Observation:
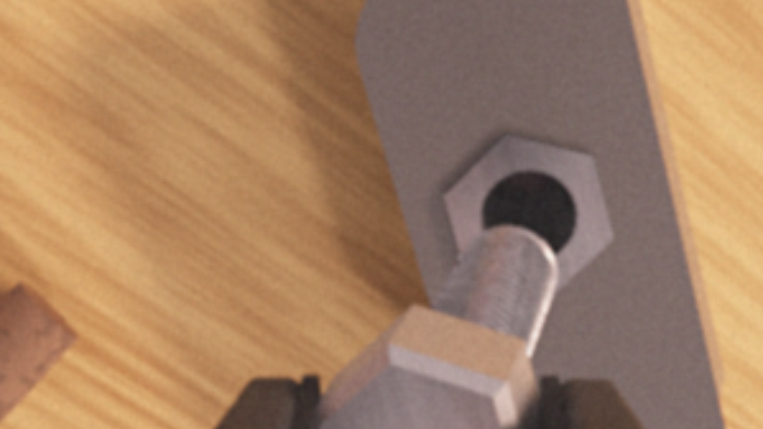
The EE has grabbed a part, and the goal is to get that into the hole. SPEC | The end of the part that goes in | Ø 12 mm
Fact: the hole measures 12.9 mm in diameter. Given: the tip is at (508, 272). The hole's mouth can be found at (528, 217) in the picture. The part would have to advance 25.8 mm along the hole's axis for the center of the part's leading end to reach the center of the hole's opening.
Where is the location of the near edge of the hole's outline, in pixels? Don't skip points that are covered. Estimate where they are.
(527, 170)
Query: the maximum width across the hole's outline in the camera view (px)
97
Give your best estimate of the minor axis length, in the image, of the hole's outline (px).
93
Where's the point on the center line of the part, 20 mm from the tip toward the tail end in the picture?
(480, 331)
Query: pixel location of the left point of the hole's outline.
(480, 219)
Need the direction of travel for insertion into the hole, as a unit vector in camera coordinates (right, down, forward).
[0.05, -0.42, 0.91]
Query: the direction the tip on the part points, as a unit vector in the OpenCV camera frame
[0.21, -0.41, 0.89]
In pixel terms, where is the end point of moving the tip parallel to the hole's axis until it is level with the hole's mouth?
(507, 209)
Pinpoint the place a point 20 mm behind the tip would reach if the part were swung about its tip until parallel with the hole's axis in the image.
(509, 333)
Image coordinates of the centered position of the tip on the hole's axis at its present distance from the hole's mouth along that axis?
(532, 281)
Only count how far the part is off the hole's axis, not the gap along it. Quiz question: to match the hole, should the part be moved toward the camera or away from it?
Away from it
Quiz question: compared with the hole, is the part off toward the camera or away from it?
Toward it
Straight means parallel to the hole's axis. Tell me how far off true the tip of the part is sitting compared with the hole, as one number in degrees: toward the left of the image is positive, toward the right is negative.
-9.0°
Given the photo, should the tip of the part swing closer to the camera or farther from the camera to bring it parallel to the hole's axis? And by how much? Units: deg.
0.8° closer
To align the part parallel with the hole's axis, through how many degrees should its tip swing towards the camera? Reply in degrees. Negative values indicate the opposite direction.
0.8
